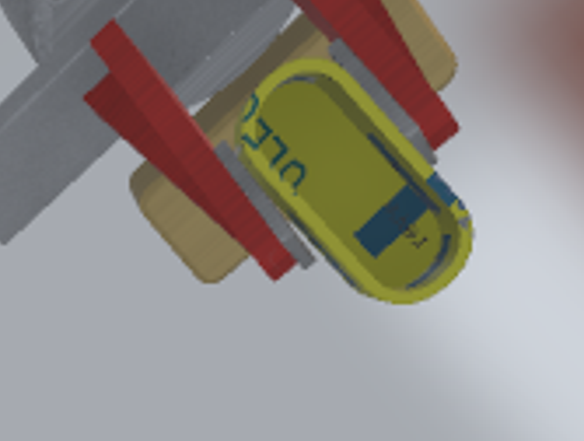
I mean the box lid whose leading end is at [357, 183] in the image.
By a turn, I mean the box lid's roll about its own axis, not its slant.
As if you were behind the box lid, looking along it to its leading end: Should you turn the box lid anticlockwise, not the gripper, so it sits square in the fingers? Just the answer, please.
yes
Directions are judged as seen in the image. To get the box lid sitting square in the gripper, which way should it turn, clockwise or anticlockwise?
clockwise
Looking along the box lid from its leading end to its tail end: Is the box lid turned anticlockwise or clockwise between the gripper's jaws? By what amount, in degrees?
anticlockwise, 4°
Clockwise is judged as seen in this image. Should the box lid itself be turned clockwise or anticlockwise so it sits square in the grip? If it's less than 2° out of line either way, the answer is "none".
clockwise
